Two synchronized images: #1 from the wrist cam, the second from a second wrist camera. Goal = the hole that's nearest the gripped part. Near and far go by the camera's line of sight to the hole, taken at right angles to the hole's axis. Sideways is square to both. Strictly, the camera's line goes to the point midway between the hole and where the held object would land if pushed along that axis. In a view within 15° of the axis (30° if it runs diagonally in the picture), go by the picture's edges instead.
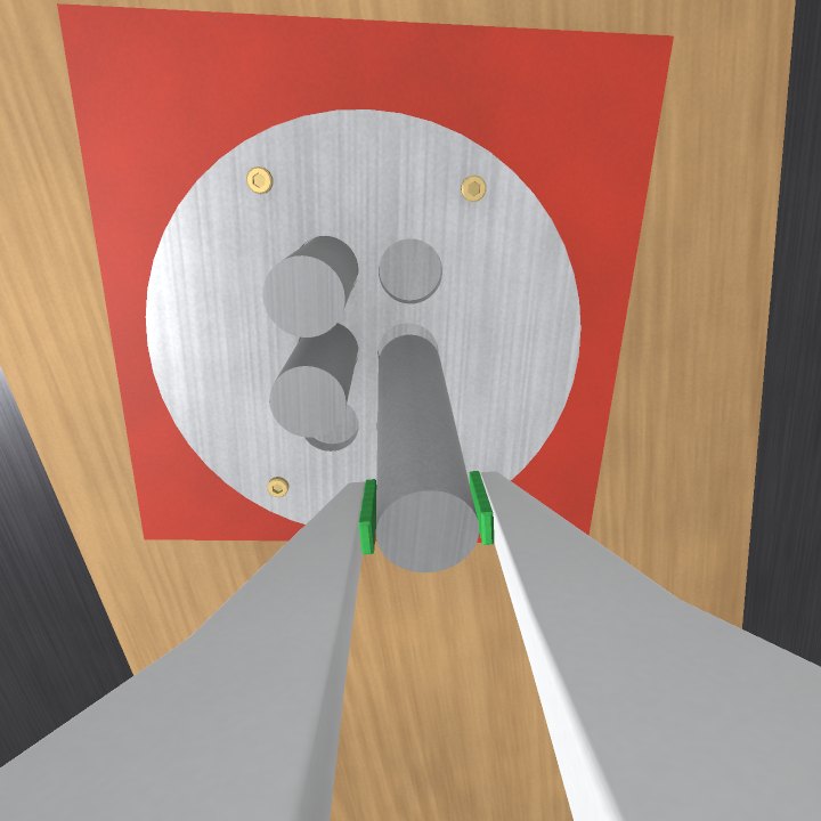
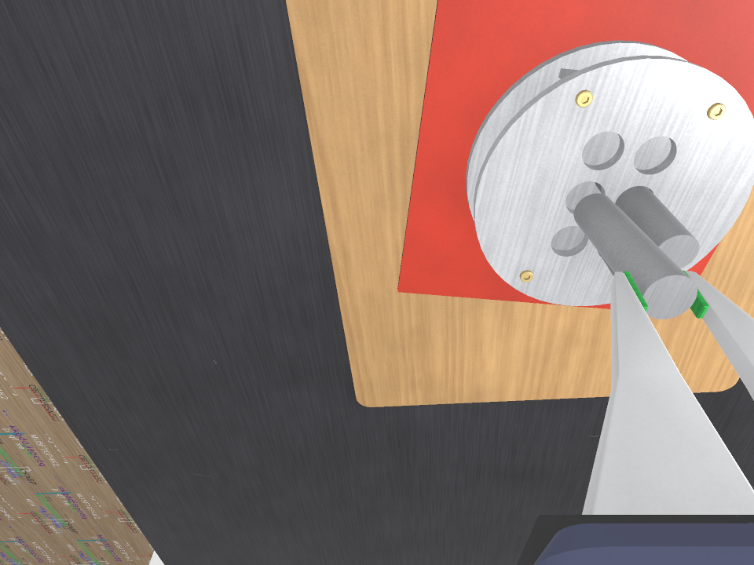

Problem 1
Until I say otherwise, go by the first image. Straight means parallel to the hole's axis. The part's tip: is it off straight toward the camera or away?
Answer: Toward, by 6°.
